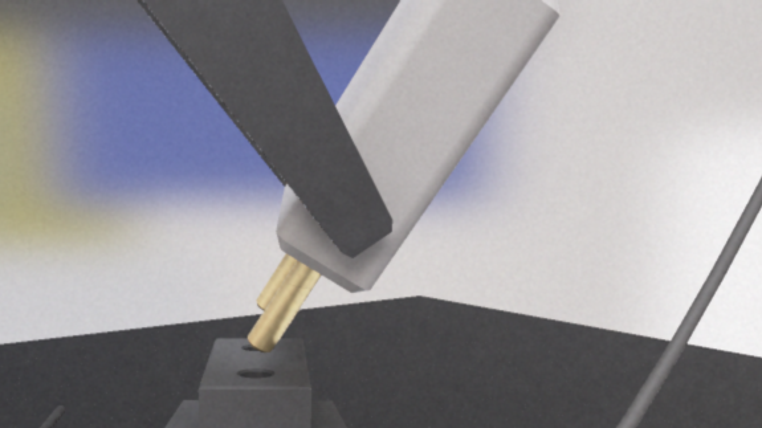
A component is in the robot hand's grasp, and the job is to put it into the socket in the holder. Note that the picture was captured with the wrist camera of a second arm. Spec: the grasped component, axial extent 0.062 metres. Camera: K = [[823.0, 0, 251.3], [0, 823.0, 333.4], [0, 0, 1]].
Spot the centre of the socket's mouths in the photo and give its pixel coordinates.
(257, 359)
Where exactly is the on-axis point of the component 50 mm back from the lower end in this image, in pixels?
(437, 55)
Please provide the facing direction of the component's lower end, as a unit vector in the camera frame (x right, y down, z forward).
[-0.51, 0.79, 0.33]
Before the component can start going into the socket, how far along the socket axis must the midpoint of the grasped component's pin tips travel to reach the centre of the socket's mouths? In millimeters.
6.3 mm
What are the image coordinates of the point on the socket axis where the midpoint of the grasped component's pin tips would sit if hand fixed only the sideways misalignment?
(256, 323)
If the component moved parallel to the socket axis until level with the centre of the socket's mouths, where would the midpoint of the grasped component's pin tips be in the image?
(261, 362)
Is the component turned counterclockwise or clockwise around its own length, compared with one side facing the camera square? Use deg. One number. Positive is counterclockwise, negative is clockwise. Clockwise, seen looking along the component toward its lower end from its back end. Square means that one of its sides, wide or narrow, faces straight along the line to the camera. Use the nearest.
7
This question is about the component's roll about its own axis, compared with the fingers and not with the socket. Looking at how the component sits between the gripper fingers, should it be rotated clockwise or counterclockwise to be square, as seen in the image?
Counterclockwise
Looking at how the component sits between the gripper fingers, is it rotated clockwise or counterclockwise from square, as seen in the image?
Clockwise
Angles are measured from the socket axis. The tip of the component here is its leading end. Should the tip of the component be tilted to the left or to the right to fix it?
The tip should be tilted to the right.
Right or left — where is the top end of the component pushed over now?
It is pushed over to the right.
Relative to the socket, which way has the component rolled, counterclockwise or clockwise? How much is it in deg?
0 deg
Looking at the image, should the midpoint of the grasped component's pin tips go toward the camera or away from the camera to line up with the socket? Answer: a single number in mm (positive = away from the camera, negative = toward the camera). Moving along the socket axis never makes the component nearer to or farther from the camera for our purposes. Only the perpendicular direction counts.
2.4
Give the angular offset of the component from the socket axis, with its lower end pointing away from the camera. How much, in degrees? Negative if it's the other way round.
11
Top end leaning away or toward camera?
toward
